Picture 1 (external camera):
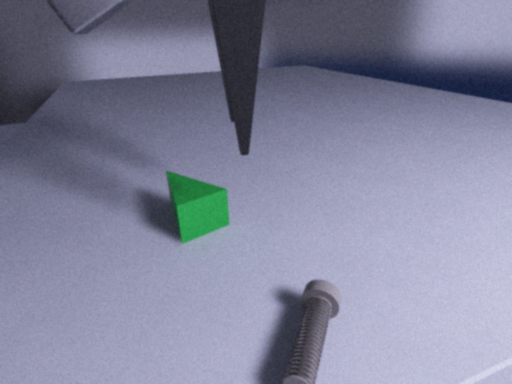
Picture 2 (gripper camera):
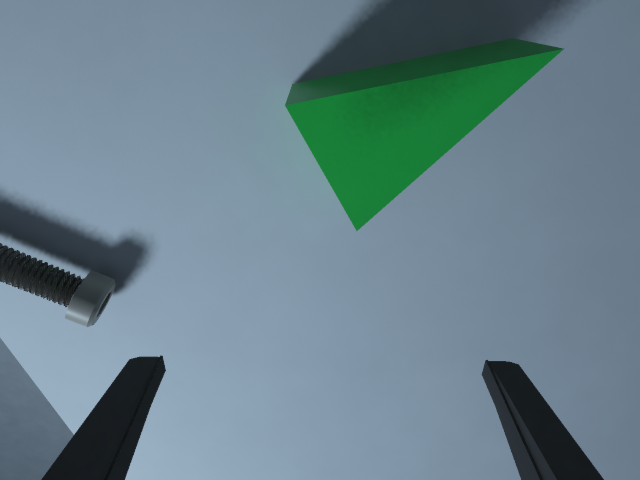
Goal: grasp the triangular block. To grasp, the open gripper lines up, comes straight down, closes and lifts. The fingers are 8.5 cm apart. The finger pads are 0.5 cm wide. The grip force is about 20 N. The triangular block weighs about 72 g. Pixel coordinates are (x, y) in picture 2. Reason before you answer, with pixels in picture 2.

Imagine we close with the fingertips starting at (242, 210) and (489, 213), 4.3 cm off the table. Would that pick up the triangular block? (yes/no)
Way in: clear.
Between the pads: nothing. They close 0.4 cm short of it.
Answer: no
